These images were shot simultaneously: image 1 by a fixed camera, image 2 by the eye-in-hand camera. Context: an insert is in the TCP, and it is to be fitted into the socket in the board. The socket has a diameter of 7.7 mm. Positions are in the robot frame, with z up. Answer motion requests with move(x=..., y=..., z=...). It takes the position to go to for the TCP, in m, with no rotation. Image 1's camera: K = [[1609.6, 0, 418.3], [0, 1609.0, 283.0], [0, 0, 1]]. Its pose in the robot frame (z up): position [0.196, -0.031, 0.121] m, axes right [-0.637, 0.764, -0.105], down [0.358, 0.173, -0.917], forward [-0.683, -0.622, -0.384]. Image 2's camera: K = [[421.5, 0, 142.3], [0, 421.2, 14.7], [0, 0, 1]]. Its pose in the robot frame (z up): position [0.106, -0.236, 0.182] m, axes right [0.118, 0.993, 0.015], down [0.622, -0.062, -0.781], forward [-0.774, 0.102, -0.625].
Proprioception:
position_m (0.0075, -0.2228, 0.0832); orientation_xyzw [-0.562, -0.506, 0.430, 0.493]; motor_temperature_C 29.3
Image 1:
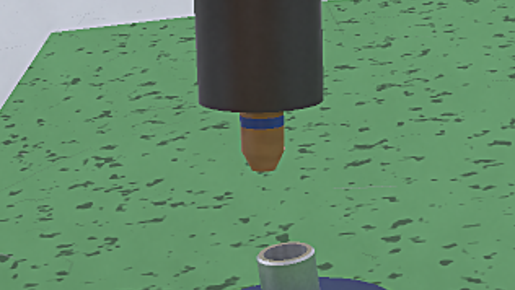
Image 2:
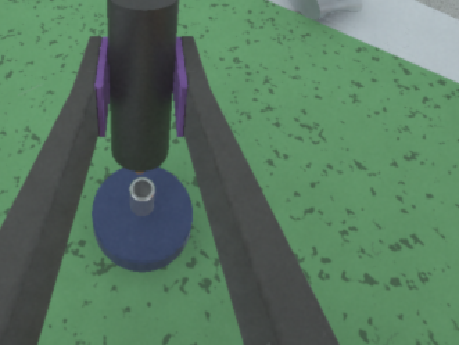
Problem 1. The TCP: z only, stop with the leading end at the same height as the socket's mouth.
move(x=0.0075, y=-0.2228, z=0.0680)
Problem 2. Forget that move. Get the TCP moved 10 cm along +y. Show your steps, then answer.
Now at (0.0075, -0.2228, 0.0832)
Move by (0.0000, 0.1000, 0.0000)
x: 0.0075 + 0.0000 = 0.0075
y: -0.2228 + 0.1000 = -0.1228
z: 0.0832 + 0.0000 = 0.0832
Answer: move(x=0.0075, y=-0.1228, z=0.0832)
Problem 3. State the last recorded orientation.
[-0.562, -0.506, 0.430, 0.493]
